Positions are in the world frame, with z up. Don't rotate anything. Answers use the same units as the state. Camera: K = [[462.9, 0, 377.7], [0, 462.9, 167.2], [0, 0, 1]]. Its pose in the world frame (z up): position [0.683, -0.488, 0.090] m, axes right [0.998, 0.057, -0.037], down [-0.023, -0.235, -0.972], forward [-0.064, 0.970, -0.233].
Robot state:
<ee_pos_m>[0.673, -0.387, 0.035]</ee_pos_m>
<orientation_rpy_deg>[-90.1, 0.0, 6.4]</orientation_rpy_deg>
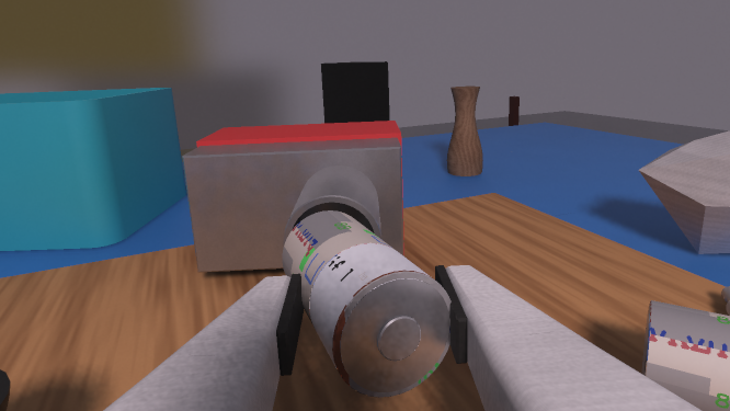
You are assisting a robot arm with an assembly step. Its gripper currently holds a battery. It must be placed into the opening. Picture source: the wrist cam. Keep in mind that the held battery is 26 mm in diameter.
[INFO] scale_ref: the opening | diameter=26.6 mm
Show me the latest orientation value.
[-90.1, 0.0, 6.4]
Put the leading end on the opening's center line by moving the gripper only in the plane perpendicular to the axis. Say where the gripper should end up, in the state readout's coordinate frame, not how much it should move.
[0.674, -0.387, 0.035]
